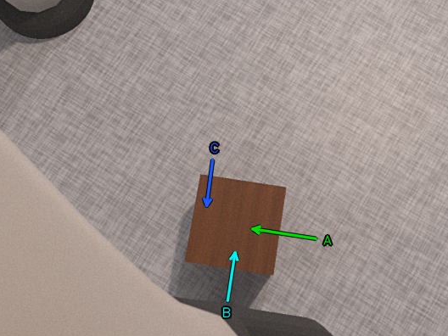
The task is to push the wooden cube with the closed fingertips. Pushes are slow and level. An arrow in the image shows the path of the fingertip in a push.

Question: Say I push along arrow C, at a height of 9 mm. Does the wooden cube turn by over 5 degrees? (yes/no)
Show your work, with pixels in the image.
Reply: The push goes from (212, 160) to (206, 205).
In the image, it goes mostly down.
The center of mass is at (238, 227).
The push's line passes left of the center of mass.
Pushing down, left of the center of mass, turns it counterclockwise.
Answer: yes
